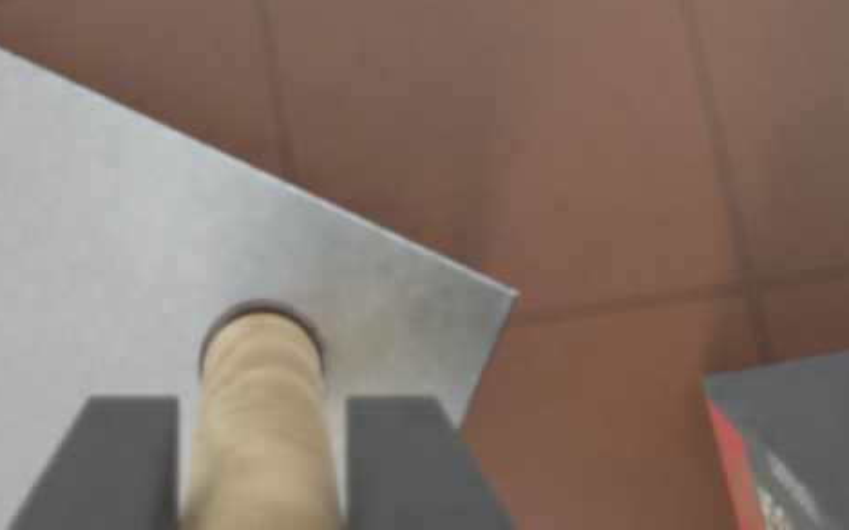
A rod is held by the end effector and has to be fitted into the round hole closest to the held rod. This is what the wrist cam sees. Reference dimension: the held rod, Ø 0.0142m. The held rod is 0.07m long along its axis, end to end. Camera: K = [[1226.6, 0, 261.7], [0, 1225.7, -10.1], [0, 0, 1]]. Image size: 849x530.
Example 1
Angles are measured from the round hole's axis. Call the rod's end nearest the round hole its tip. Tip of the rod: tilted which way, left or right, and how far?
10° to the left
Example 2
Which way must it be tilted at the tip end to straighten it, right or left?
right
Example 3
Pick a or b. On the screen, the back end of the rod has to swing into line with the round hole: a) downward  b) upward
b
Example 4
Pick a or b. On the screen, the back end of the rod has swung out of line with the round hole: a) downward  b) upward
a
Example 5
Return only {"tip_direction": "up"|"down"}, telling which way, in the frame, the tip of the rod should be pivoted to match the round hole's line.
{"tip_direction": "down"}
